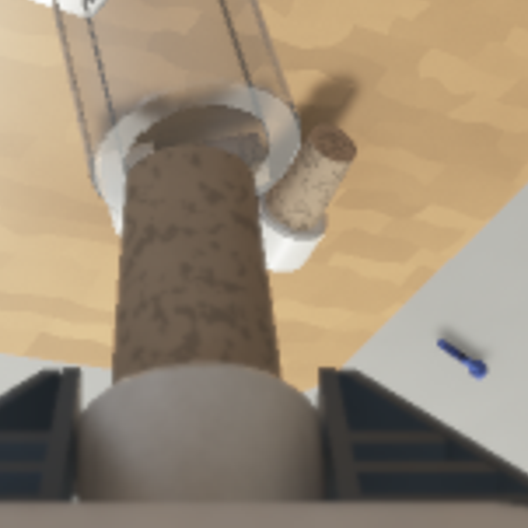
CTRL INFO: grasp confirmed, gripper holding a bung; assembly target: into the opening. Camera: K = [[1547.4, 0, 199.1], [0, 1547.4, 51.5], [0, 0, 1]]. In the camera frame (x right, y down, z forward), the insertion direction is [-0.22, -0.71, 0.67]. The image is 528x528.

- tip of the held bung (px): (189, 185)
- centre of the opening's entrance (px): (197, 156)
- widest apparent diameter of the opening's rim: 150 px
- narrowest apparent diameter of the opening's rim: 94 px
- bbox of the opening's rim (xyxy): [123, 105, 269, 204]
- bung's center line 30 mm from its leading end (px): (199, 474)
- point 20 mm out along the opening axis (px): (244, 319)
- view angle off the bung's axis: 52.8°
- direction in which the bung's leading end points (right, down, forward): [-0.03, -0.74, 0.67]
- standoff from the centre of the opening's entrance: 6.7 mm
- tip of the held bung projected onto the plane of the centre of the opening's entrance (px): (175, 133)
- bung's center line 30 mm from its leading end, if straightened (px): (267, 462)

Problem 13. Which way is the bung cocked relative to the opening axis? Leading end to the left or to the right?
right

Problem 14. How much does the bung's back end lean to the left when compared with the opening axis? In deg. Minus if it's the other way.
+10.8

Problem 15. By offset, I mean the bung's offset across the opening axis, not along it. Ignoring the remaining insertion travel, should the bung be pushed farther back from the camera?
Yes.

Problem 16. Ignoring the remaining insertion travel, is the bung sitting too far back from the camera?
No.
